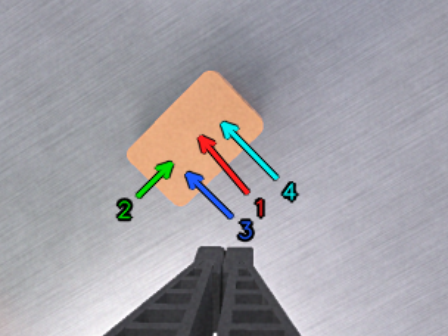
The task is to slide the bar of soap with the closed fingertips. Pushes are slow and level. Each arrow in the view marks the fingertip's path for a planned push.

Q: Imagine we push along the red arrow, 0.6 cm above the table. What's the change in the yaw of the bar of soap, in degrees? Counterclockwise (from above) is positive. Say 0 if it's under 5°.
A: 0
